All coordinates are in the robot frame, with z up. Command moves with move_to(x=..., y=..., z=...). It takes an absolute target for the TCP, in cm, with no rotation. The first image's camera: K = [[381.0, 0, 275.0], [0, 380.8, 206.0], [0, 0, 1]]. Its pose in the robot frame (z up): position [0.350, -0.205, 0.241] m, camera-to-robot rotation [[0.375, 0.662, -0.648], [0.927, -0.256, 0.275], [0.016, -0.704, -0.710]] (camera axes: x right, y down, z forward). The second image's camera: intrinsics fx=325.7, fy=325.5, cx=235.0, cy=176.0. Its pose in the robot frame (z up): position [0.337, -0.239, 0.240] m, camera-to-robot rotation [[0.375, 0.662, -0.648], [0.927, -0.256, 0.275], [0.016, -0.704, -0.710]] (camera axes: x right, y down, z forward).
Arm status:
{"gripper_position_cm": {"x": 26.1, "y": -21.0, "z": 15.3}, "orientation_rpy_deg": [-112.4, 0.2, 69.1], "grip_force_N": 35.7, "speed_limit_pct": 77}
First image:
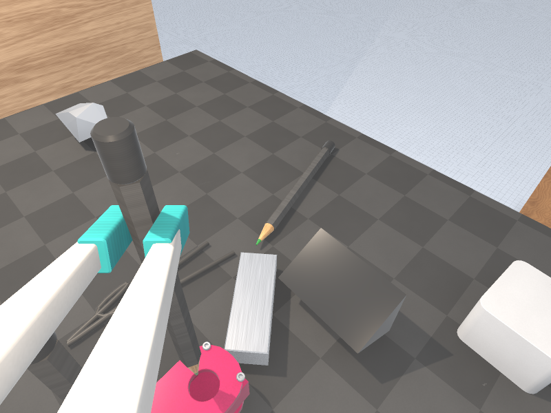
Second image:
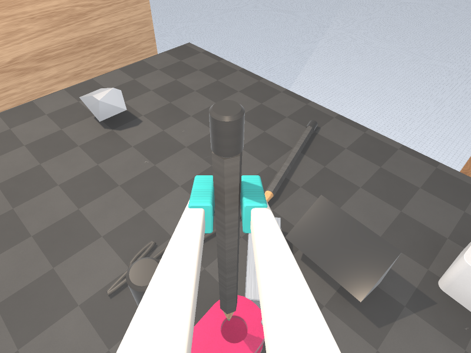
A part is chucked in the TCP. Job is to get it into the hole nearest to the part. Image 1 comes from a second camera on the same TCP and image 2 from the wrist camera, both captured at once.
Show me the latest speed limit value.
77%
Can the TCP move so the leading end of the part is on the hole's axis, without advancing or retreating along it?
move_to(x=26.5, y=-20.8, z=15.3)
